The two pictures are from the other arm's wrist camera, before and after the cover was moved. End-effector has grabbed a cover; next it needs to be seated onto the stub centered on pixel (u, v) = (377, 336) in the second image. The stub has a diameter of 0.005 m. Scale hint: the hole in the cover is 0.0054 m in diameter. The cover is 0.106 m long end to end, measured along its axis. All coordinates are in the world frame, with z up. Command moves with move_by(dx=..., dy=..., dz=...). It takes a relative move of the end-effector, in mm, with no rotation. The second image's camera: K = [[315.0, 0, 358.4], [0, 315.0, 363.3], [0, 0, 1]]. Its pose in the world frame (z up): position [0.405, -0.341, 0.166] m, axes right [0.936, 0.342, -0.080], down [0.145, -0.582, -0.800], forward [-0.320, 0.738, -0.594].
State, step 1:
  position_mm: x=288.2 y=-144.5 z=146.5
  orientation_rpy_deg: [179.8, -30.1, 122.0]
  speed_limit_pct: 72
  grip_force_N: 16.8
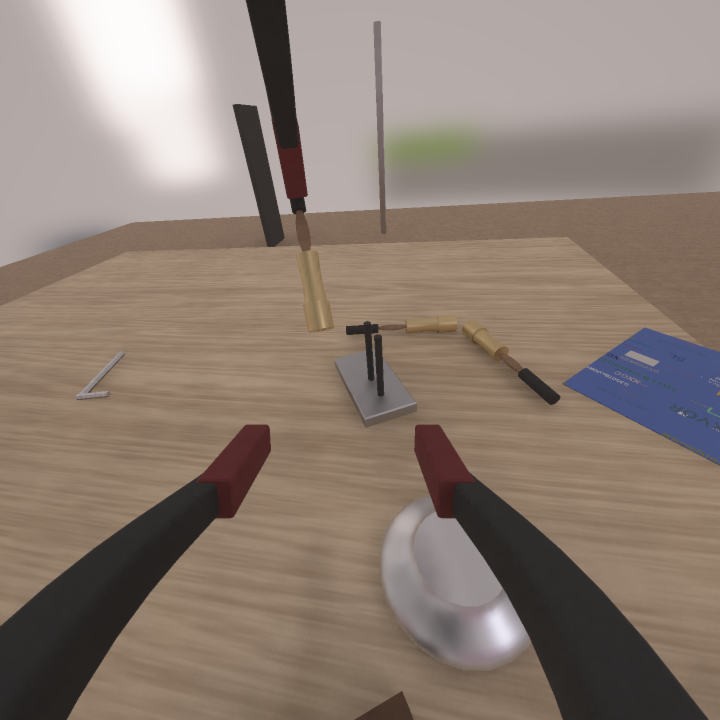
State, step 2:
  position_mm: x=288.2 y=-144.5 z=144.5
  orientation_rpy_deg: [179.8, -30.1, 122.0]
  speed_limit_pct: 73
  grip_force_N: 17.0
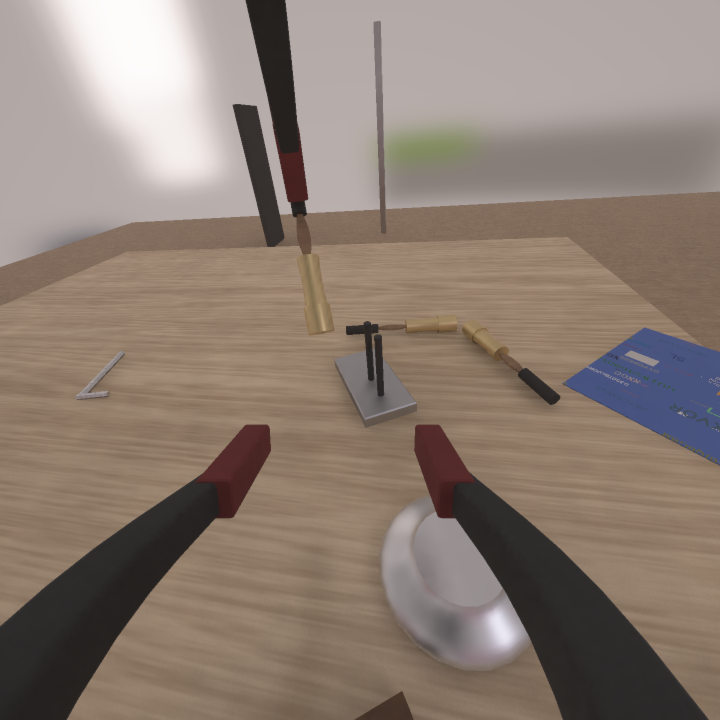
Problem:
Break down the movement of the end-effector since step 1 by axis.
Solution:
x=0.0 y=0.0 z=-2.0
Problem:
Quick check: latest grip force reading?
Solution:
17.0 N
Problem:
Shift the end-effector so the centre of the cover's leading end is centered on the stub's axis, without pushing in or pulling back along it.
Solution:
move_by(dx=32.6, dy=13.3, dz=0.0)
